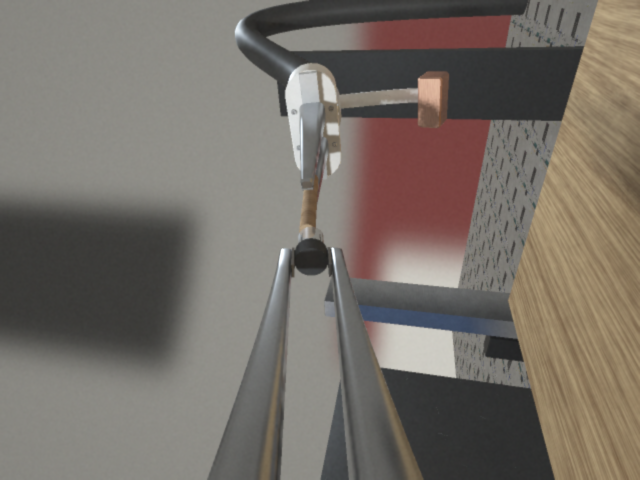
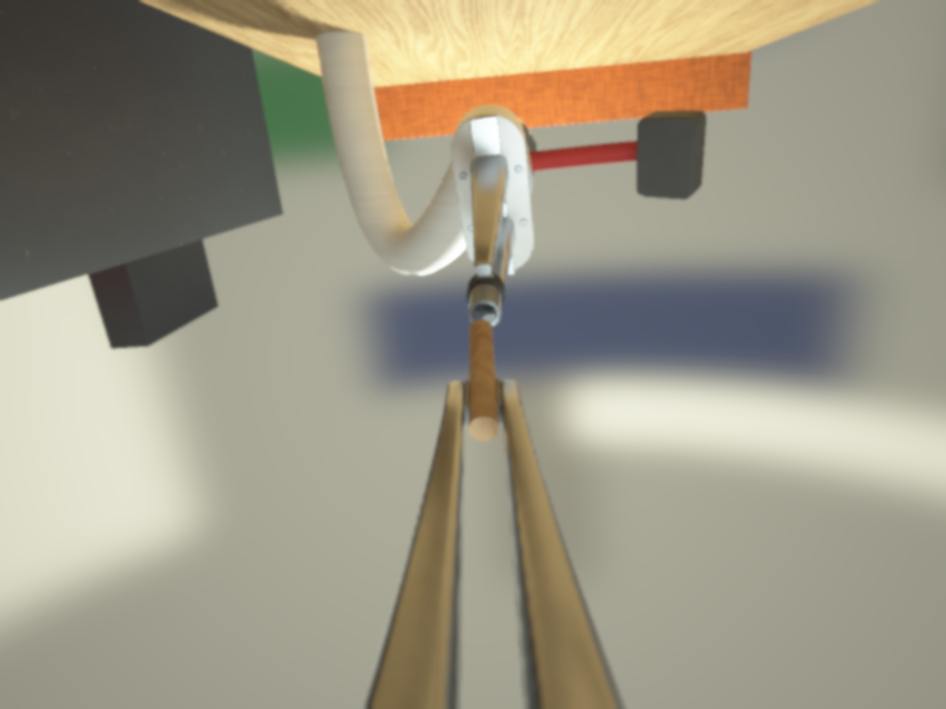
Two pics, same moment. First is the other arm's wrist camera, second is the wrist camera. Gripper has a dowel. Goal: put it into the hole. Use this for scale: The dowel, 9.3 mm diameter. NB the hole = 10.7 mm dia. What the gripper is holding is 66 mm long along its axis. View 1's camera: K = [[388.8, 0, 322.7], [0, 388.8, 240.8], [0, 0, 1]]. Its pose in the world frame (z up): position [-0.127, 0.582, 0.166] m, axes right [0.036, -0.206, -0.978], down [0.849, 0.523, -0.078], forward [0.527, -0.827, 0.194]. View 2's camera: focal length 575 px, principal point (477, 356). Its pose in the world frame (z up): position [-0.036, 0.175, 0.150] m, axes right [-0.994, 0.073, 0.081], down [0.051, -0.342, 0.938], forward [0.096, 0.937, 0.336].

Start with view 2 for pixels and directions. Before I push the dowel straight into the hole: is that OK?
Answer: No. Tilt the dowel's rear end 3 degrees left and 3 degrees to the far side, pivoting on its tip. Shift the dowel 1 mm right and 2 mm to the near side. Then slide it straight in.
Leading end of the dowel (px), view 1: (307, 231)
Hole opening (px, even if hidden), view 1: (311, 237)
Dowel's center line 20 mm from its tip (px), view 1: (308, 213)
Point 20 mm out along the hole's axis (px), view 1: (310, 219)
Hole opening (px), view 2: (484, 314)
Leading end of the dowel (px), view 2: (480, 329)
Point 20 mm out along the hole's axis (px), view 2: (482, 340)
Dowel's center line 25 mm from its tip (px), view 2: (481, 361)
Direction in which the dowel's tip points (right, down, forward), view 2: [-0.01, -0.51, 0.86]
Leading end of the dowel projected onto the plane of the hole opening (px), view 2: (481, 319)
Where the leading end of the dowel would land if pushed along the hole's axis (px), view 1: (307, 239)

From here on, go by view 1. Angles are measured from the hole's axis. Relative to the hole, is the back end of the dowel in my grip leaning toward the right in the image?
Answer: Yes

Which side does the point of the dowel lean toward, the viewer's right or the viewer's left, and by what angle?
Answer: The viewer's left, 3°

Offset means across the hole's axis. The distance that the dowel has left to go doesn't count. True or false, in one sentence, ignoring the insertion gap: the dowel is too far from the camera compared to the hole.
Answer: True, it is too far from the camera.

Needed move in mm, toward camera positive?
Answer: 1 mm
